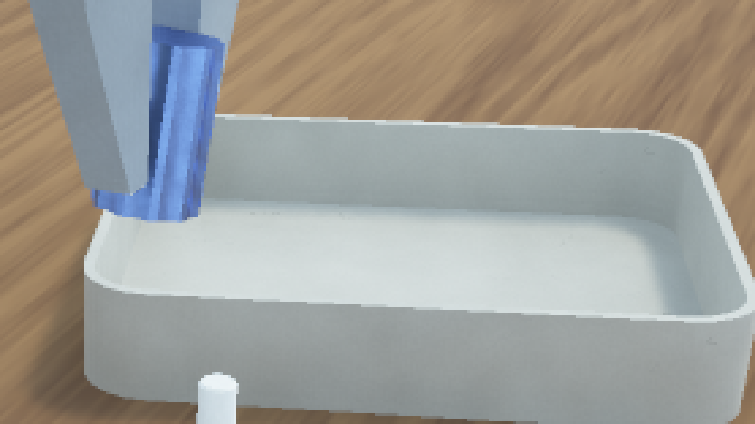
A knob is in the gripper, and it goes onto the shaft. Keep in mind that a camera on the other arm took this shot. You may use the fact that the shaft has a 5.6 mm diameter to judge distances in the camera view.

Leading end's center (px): (144, 206)
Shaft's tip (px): (217, 381)
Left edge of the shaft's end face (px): (201, 381)
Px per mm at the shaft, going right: 7.0
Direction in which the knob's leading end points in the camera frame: [-0.12, 0.90, 0.41]
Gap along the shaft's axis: 2.58 cm
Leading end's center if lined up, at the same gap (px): (223, 210)
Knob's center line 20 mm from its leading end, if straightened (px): (145, 63)
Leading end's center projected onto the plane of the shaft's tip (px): (142, 376)
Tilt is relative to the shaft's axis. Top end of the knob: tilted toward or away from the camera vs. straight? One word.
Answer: away
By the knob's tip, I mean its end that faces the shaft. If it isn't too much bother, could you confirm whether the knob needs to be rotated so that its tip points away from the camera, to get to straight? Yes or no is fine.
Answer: Yes
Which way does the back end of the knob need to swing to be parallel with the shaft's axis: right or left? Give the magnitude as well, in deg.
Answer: Left, 7°
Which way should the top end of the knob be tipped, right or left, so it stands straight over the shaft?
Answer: It should be tipped left.
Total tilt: 10°
